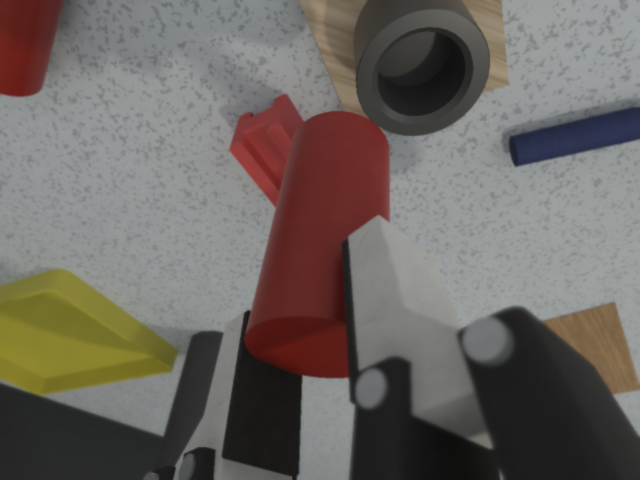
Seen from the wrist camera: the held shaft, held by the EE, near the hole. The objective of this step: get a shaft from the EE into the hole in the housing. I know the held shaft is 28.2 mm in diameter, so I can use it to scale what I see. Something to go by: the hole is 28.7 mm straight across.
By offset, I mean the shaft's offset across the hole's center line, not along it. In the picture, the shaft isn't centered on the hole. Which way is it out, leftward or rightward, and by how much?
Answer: Leftward, 27.4 mm
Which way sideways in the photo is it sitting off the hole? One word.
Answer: left
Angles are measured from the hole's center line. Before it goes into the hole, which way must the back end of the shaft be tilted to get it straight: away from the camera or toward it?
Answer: The back end must be tilted 3° toward the camera.
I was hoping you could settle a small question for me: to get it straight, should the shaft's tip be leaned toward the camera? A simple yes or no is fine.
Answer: No
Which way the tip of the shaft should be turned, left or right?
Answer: It should be turned to the left.
